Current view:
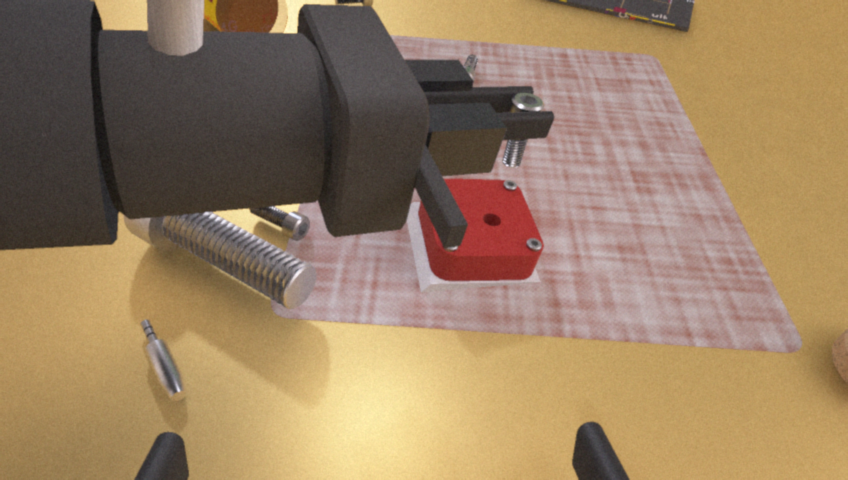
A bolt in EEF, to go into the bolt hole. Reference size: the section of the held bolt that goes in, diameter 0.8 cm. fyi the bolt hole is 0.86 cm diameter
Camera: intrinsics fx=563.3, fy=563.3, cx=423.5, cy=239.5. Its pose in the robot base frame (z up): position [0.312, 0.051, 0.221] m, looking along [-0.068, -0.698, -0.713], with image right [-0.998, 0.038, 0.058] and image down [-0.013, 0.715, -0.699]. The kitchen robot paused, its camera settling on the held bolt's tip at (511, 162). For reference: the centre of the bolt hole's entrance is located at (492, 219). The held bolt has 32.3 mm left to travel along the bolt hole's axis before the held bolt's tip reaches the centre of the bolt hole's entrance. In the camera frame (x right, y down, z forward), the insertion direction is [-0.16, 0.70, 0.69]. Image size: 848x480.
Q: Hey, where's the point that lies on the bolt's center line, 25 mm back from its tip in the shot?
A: (526, 109)
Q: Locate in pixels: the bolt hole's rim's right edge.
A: (501, 222)
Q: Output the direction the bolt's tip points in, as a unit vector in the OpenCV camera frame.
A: [-0.13, 0.72, 0.68]
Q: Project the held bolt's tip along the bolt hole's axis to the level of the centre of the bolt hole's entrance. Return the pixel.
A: (492, 219)
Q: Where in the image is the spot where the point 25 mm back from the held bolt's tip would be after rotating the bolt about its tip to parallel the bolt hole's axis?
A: (528, 110)
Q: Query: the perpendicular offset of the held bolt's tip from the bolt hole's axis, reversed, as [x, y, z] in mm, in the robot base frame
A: [0.0, -0.1, 0.0]
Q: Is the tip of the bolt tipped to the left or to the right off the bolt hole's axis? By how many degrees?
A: Right, 2°
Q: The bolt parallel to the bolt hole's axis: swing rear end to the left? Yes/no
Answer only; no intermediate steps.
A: No
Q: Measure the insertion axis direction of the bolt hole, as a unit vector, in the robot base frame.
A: [0.10, 0.01, -0.99]
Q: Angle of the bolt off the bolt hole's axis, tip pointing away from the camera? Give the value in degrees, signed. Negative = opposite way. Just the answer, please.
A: -1
